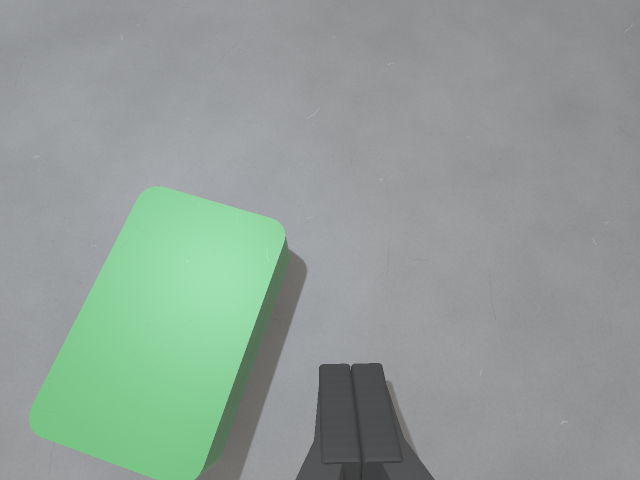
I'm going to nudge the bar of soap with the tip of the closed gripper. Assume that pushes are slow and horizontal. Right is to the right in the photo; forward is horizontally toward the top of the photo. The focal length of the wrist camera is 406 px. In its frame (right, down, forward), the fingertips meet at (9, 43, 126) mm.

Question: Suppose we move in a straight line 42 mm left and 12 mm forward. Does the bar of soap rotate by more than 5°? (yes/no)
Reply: no
